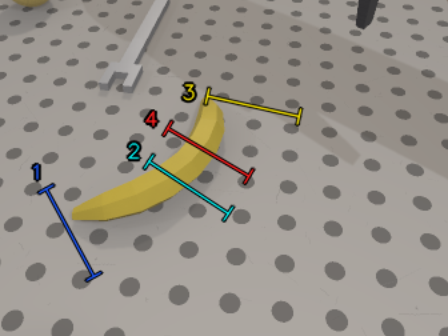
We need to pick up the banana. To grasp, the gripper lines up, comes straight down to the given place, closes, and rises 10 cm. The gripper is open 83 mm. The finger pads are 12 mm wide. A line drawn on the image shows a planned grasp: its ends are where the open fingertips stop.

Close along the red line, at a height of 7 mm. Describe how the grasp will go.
It's held firmly, and lifts cleanly.
